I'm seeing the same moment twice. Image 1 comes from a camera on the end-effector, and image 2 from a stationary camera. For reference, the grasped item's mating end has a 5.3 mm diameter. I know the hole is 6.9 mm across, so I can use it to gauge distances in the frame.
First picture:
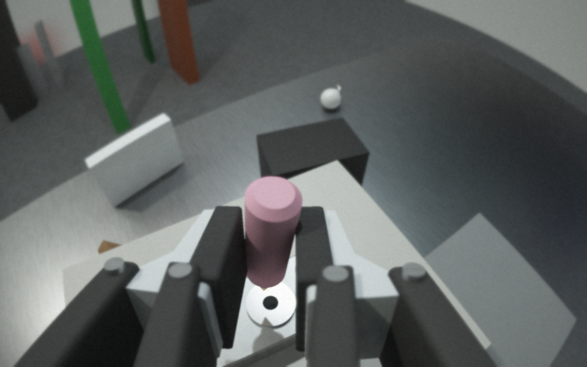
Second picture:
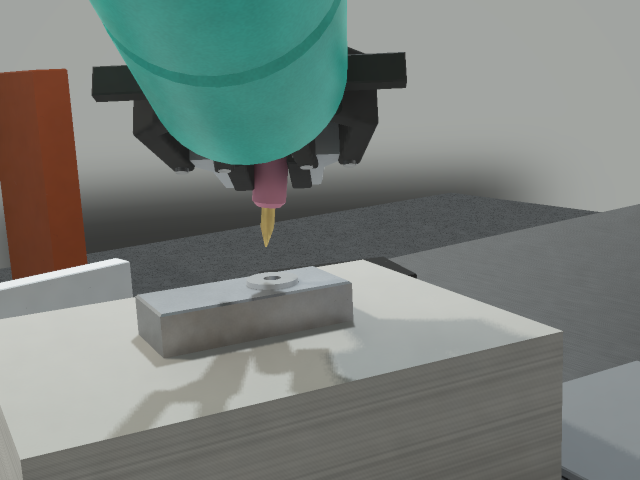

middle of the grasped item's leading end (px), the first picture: (263,290)
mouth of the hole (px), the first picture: (270,302)
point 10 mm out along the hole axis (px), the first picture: (268,293)
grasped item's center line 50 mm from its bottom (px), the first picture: (272,212)
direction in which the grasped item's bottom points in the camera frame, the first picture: [-0.12, 0.66, 0.74]
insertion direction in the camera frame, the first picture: [0.00, 0.67, 0.74]
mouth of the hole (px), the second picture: (272,278)
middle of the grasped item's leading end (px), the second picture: (266,246)
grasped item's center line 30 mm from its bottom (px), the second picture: (270,171)
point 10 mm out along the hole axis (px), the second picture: (270,253)
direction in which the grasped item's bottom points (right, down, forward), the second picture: [-0.08, 0.97, 0.21]
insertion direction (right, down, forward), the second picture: [0.05, 0.98, 0.20]
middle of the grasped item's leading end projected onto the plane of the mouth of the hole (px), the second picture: (267,277)
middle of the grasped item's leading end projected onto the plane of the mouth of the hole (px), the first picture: (266,301)
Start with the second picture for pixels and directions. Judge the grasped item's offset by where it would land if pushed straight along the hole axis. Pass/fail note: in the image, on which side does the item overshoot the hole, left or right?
Left
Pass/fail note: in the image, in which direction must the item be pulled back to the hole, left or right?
Right
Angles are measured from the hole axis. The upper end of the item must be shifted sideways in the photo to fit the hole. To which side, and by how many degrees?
Left, 7°
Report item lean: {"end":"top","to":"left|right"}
{"end":"top","to":"right"}
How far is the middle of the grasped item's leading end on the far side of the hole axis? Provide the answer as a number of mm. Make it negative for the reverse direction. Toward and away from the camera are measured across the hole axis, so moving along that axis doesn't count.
1
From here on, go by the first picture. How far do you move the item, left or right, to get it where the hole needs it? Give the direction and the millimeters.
2 mm right
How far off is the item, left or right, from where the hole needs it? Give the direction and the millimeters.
2 mm left
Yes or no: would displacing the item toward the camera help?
Yes
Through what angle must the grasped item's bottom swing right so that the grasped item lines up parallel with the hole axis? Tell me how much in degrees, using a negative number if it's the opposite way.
7
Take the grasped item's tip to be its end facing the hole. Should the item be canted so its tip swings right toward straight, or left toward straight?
Right
